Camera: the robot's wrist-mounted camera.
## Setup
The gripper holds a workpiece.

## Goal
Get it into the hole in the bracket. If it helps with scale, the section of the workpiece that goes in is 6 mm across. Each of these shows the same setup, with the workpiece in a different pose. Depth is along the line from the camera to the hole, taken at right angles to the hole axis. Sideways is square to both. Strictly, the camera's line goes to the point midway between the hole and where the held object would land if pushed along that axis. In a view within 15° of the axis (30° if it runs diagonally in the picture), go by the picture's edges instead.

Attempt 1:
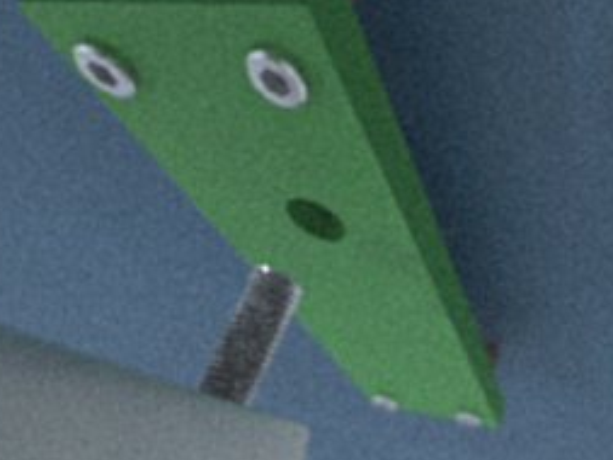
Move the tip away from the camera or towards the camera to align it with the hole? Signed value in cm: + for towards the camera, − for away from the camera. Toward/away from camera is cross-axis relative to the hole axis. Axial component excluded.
0.1
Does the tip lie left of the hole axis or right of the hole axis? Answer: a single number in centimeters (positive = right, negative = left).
-0.1
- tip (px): (279, 278)
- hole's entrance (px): (316, 220)

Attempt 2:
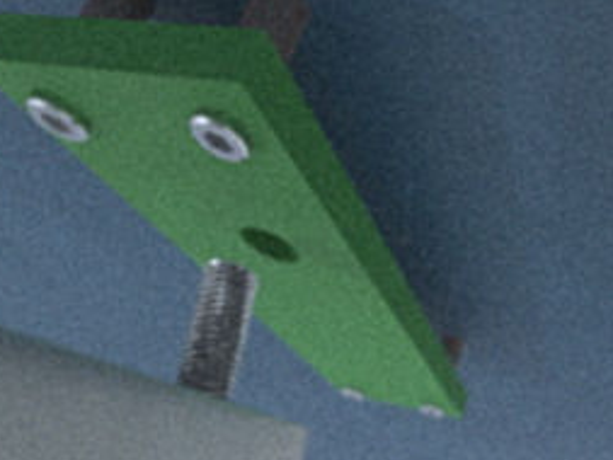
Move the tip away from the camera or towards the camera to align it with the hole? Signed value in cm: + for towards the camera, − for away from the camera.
-0.2
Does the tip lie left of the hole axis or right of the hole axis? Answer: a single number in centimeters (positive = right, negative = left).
-0.3
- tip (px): (232, 272)
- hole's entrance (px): (270, 245)

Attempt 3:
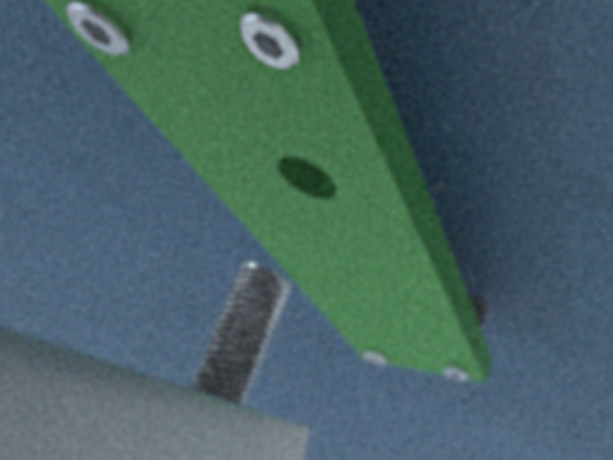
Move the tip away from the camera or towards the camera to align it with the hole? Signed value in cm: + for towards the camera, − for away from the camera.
0.0
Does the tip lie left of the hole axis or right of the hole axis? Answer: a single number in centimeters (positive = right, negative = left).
0.0
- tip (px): (266, 276)
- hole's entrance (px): (307, 178)

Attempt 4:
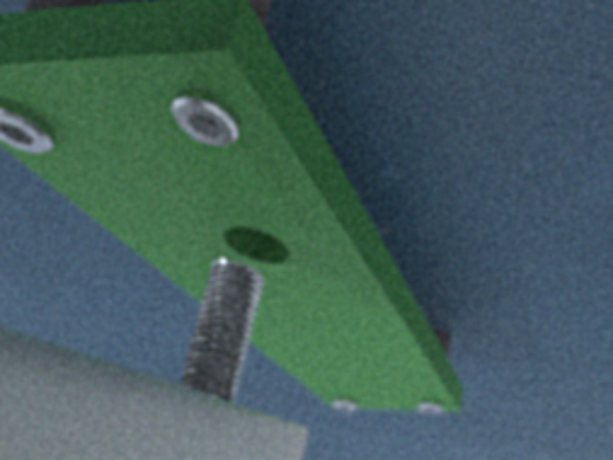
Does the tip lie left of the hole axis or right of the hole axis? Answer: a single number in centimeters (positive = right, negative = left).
-0.1
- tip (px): (238, 271)
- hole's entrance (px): (257, 246)
